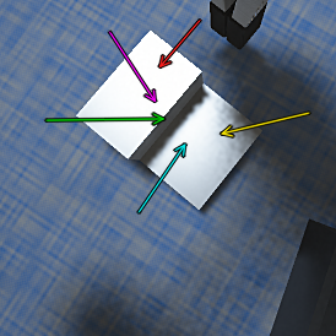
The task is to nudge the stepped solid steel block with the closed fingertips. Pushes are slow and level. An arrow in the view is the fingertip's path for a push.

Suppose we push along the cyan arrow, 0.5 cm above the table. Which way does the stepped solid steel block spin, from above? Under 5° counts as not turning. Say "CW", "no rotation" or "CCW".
CCW
